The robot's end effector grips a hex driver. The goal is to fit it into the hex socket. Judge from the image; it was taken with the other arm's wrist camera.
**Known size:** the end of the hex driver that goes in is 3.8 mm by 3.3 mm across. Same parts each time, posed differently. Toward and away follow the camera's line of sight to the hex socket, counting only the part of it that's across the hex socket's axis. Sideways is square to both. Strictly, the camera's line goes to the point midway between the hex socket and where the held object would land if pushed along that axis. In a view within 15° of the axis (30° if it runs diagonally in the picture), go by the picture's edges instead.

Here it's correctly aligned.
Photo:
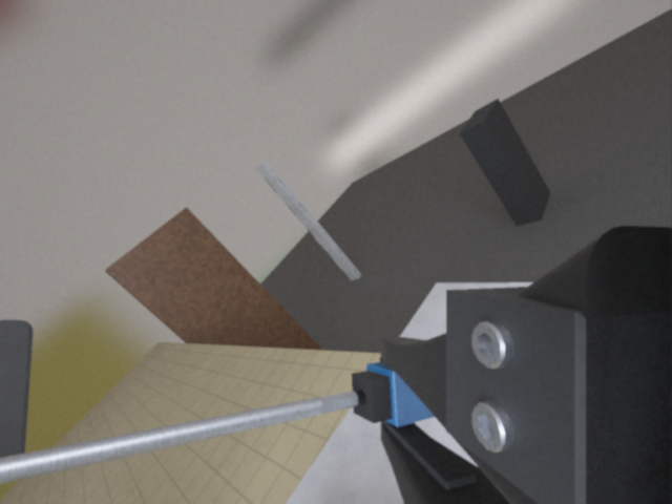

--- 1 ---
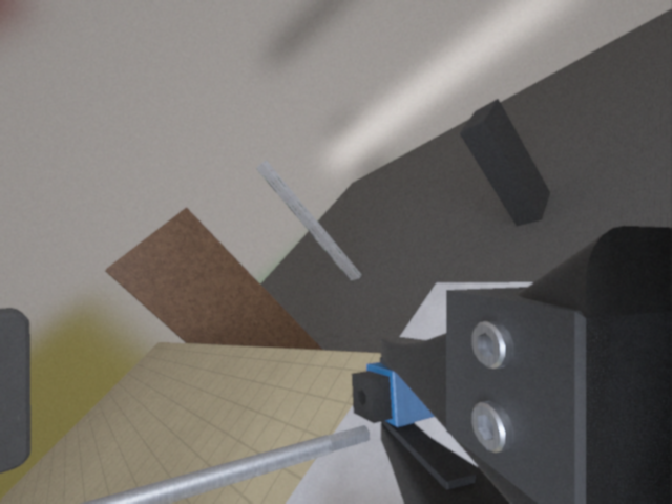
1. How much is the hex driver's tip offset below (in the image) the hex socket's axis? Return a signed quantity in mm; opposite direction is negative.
8.0

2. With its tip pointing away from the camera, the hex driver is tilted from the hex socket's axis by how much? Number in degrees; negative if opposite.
-1

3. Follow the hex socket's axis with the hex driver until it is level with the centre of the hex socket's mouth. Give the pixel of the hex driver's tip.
(375, 430)

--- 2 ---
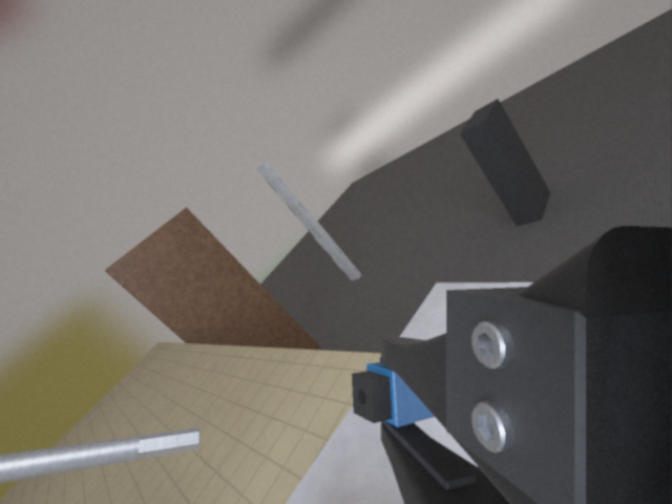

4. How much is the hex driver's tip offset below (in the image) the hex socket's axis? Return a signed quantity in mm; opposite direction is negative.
1.4

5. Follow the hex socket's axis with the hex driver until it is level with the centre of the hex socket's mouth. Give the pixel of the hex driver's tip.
(370, 401)

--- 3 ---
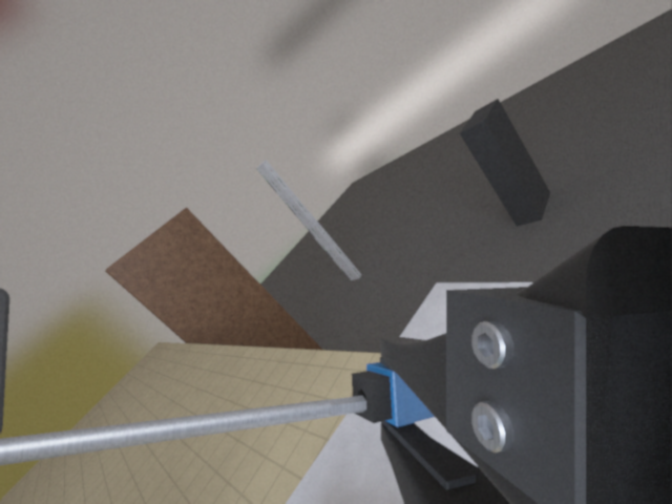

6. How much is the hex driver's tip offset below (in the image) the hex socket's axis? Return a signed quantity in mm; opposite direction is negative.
1.5

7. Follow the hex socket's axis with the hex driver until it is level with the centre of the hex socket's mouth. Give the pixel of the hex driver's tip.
(365, 403)

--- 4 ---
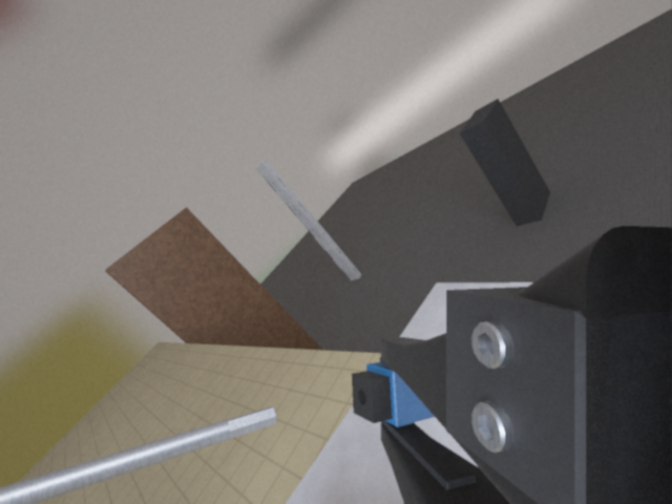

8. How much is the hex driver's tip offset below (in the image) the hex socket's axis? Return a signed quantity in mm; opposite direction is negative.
-0.1

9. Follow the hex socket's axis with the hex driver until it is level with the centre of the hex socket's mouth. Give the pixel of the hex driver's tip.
(363, 396)

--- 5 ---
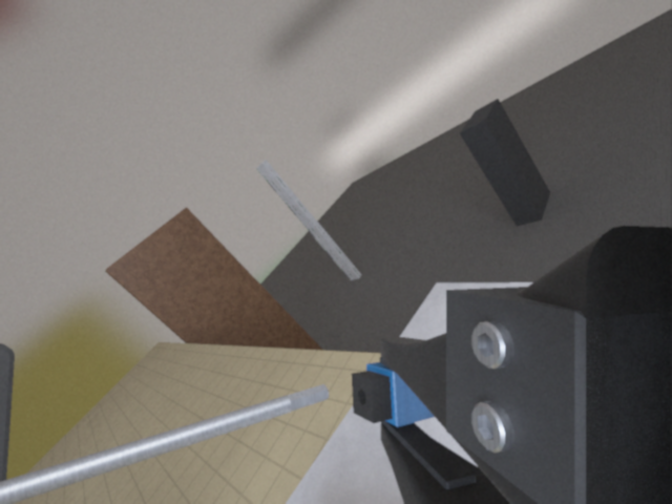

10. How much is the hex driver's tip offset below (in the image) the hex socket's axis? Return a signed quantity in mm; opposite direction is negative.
-2.8

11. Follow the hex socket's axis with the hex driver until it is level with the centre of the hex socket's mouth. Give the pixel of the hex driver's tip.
(356, 386)
